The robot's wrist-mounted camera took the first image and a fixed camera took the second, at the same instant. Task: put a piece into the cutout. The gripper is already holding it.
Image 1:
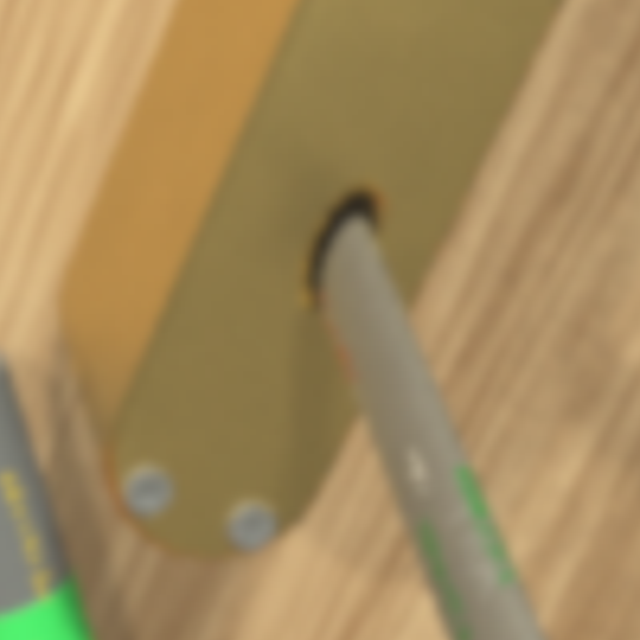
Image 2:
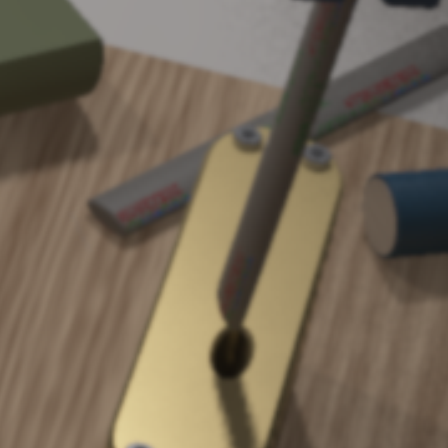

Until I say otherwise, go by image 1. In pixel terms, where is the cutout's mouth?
(342, 249)

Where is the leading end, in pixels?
(346, 272)

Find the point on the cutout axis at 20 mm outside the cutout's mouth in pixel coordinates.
(392, 325)

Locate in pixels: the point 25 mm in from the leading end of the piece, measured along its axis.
(409, 428)

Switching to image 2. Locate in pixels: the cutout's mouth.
(232, 351)

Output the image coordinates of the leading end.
(231, 302)

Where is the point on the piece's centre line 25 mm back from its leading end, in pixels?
(270, 190)

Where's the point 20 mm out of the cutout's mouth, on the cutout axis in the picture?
(256, 246)

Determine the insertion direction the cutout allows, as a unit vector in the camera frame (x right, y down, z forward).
[-0.03, 0.81, 0.58]

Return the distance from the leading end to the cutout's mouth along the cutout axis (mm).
8.6

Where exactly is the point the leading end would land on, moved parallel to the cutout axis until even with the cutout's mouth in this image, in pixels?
(220, 347)

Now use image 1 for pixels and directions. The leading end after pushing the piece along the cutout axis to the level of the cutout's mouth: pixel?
(326, 241)

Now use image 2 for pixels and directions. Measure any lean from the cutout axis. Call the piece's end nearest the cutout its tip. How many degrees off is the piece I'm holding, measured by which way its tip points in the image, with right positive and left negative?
-4°

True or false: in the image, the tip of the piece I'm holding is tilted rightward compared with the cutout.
False

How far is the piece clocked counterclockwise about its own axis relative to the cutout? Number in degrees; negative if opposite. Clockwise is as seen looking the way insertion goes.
18

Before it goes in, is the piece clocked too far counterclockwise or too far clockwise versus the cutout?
counterclockwise

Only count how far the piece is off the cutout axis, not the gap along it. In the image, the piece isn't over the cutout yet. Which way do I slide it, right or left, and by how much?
Right, 1.6 mm

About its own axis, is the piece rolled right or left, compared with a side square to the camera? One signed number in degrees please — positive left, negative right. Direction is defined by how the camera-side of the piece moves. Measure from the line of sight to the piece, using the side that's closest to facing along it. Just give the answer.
-19

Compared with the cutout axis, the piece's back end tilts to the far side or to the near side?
Near side

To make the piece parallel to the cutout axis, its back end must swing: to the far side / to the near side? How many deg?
9° to the far side
